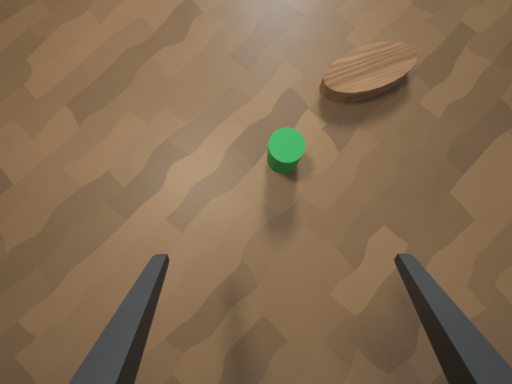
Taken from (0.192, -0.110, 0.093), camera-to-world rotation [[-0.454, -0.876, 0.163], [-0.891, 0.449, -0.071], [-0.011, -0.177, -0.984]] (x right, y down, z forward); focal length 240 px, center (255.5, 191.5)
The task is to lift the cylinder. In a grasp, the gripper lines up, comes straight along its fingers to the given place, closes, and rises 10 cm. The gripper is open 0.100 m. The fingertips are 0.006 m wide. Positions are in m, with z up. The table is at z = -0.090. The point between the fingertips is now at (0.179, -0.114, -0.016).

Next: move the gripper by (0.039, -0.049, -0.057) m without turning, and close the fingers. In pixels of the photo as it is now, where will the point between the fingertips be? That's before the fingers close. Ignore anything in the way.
(309, 167)

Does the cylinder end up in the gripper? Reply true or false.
false

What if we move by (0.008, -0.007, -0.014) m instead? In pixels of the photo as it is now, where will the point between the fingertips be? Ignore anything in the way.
(282, 233)

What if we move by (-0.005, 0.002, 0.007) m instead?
(284, 271)

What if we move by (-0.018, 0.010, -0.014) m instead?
(277, 299)
